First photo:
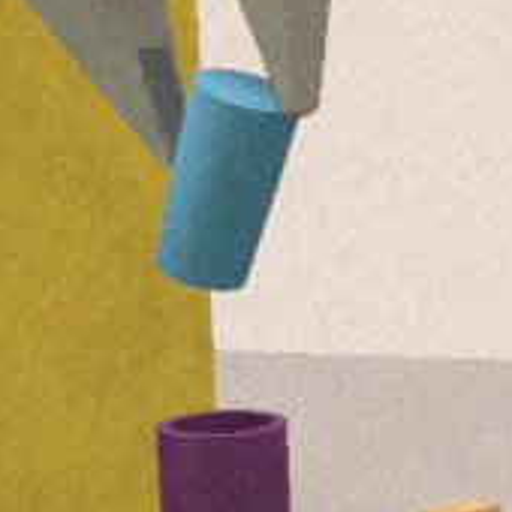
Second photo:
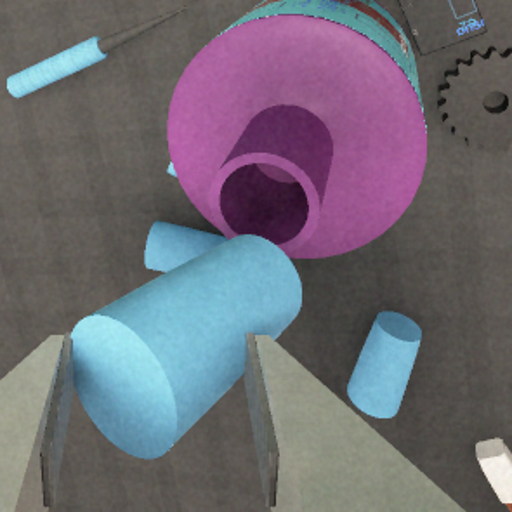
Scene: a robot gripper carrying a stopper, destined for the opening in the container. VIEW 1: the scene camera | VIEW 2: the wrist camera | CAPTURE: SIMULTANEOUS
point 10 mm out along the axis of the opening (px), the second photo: [255, 223]
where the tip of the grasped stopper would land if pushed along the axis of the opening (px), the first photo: [207, 419]
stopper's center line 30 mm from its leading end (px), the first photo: [237, 131]
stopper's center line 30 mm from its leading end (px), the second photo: [156, 357]
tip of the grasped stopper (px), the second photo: [258, 281]
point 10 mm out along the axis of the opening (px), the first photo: [219, 373]
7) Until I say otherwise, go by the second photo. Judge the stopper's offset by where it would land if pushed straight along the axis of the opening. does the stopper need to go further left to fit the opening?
yes
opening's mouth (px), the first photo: [221, 423]
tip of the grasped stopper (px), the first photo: [200, 270]
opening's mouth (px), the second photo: [263, 205]
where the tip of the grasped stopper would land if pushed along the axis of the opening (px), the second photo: [281, 213]
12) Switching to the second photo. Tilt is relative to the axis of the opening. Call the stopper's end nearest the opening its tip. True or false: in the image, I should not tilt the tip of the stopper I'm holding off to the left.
False
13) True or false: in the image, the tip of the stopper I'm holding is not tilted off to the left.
True
